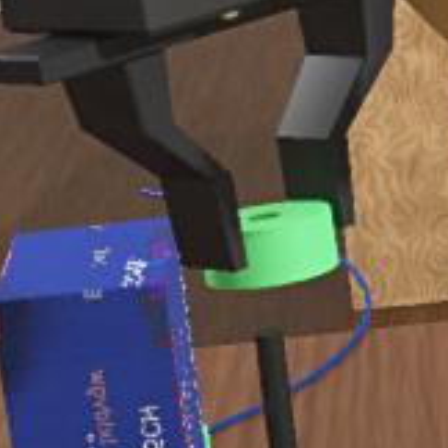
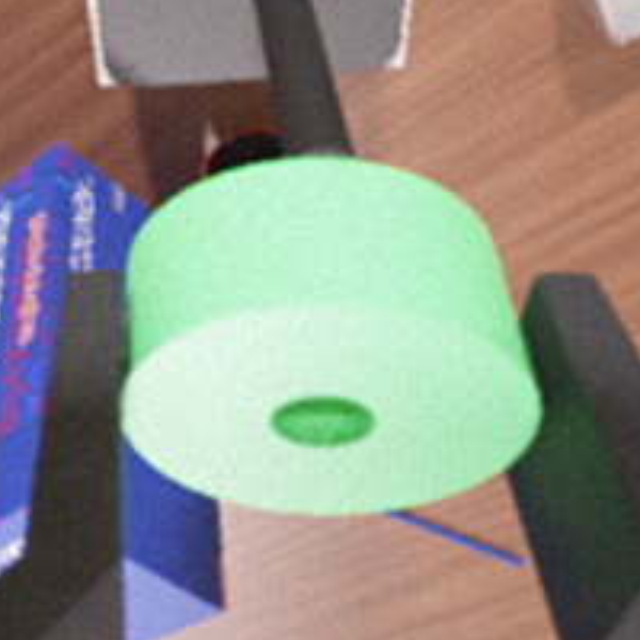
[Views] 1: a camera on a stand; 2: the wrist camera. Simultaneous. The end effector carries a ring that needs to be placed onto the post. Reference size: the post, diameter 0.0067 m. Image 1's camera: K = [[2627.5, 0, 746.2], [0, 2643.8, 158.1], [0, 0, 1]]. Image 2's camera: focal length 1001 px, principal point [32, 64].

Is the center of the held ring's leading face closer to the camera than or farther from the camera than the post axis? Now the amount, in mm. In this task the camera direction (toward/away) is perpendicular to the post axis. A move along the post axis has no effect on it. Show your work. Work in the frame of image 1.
Image 1: leading end at [273, 272], post at [268, 332]
Image 2: leading end at [305, 278], post at [323, 174]
Let g be the gap along the axis, d the offset away from image 1's camera, and s the offset to the right in image 1
s ≈ 2.7 mm
In image 1 it looks 13.3 mm out along the axis: 0.95 g + 0.31 d = 13.3
In image 2 it looks -3.5 mm across the axis (right is positive): -0.85 d - 0.53 s = -3.5
Solving: g = 13.2 mm, d = 2.4 mm
=> Farther, 2.4 mm
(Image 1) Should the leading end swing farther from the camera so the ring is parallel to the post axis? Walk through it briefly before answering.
If it were straight, the ring would be seen about 73° from end-on
It's seen about 79° from end-on
Its back end leans 79 - 73 = 6° farther from the camera, so its leading end points closer to the camera
=> Yes
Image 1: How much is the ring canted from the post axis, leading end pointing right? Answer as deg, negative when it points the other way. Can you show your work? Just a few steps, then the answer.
Leading end at [273, 272]
10 mm back along its center line: [266, 230]
If it were straight, that would be at [268, 231]
The difference has a component of 1.6 px left
At about 4.4 px/mm, that's 1.6 / 4.4 = 0.4 mm
Its back end leans asin(0.4 / 10) = 2° that way, so its leading end points right
=> 2
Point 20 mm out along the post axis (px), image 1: [258, 249]
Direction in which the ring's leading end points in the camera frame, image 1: [0.12, 0.98, 0.18]
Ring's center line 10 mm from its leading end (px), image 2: [317, 382]
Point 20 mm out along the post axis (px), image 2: [363, 343]
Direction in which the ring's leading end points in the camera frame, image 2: [0.11, -0.66, 0.74]
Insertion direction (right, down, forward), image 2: [0.07, -0.59, 0.80]
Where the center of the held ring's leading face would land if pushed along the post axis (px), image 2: [285, 174]
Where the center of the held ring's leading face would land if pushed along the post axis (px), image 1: [279, 327]
